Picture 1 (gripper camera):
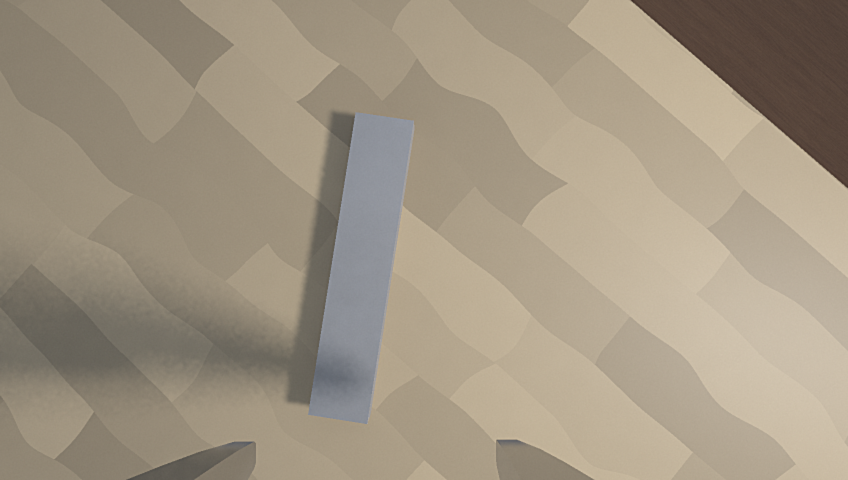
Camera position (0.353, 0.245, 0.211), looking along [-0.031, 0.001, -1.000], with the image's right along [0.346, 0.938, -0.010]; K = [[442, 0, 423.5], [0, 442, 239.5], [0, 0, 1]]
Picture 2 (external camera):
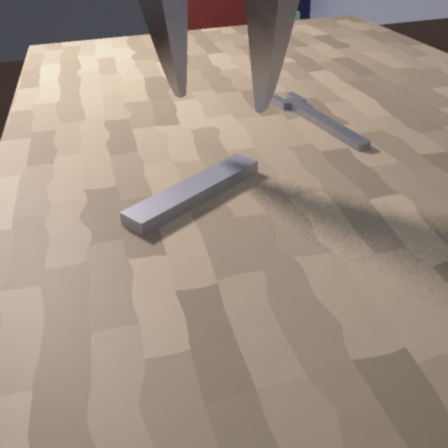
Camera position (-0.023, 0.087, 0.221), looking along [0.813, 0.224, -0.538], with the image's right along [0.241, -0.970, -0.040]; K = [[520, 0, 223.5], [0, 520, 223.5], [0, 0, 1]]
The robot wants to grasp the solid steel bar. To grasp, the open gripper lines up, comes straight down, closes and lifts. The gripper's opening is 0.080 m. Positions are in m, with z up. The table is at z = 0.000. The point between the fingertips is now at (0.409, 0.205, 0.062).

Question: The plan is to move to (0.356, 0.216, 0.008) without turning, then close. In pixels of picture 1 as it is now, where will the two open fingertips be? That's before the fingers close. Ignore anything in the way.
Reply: (284, 281) and (458, 279)

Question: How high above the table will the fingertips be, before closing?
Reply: 0.008 m

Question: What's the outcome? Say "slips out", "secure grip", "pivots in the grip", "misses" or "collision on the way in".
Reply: secure grip

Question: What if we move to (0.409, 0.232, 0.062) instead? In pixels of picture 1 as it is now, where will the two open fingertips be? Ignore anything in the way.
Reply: (330, 425) and (570, 423)
